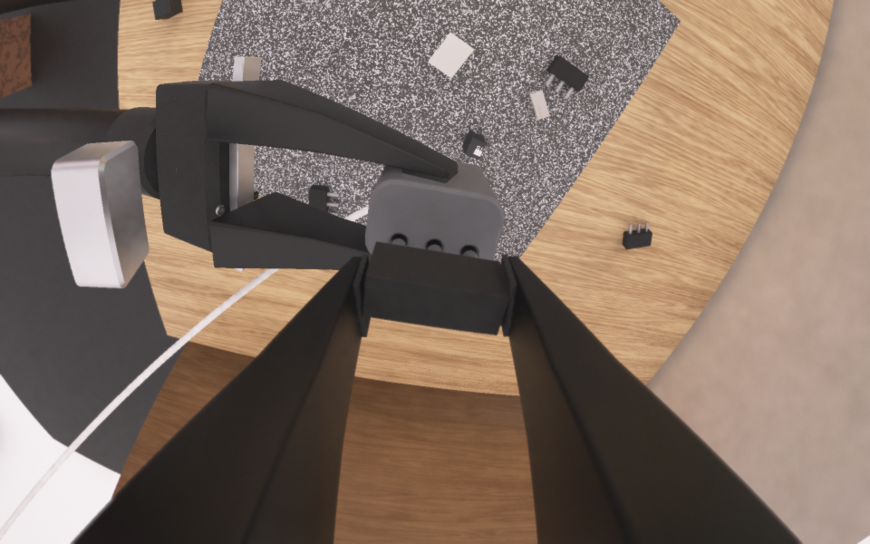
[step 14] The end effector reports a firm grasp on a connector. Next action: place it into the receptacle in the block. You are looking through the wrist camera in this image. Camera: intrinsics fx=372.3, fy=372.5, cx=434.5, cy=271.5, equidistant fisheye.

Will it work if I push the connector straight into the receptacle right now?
Yes. It's lined up and straight, so slide it straight in.
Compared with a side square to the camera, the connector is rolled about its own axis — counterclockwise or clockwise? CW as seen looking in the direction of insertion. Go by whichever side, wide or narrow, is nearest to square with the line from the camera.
Clockwise
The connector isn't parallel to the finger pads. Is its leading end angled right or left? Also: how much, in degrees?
0°
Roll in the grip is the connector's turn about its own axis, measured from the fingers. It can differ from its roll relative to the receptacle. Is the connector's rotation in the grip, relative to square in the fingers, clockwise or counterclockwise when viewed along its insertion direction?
Clockwise
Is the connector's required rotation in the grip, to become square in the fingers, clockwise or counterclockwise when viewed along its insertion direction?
Counterclockwise
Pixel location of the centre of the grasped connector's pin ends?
(434, 250)
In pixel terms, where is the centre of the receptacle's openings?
(434, 248)
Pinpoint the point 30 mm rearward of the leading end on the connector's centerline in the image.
(435, 302)
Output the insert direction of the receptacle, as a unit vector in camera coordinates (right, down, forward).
[-0.01, -0.49, 0.87]
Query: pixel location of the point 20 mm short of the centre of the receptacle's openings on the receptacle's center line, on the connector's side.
(434, 278)
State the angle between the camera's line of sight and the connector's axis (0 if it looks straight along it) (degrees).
26°
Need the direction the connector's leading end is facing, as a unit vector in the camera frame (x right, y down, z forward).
[-0.01, -0.50, 0.87]
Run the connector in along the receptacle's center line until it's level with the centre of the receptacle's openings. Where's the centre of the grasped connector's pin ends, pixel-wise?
(434, 248)
